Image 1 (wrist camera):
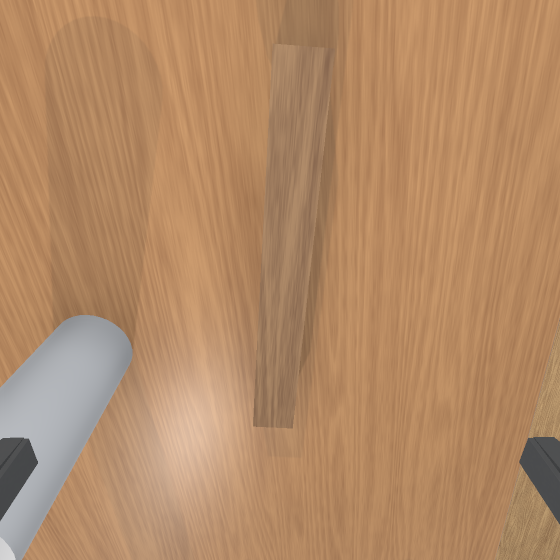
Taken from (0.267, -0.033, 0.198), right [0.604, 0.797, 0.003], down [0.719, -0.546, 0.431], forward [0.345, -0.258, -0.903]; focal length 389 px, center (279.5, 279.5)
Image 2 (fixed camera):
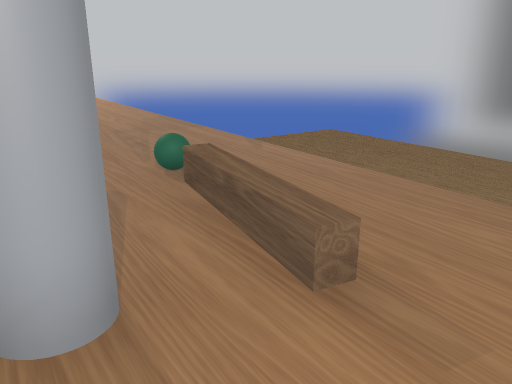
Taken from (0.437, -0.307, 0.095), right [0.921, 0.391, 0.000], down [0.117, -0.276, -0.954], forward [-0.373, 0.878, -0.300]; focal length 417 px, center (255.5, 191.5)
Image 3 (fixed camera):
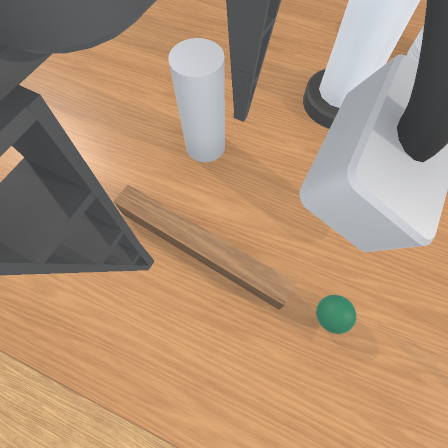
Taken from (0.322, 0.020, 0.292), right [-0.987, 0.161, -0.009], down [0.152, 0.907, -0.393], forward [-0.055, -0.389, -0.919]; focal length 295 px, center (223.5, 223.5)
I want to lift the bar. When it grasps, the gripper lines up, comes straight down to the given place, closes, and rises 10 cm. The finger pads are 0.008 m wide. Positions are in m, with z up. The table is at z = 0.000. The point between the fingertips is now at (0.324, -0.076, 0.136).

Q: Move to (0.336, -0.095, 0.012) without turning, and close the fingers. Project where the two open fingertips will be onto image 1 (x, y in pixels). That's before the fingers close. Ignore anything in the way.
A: (161, 286) and (365, 285)

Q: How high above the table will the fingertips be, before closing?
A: 0.012 m

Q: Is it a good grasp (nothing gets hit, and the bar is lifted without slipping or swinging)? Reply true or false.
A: true

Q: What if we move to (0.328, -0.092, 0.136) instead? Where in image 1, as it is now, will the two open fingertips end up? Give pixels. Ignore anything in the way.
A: (8, 489) and (466, 488)

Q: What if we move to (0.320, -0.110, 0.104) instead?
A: (13, 405) and (358, 405)

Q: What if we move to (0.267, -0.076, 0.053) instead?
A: (36, 173) and (333, 173)

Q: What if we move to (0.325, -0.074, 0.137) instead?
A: (45, 450) and (537, 449)
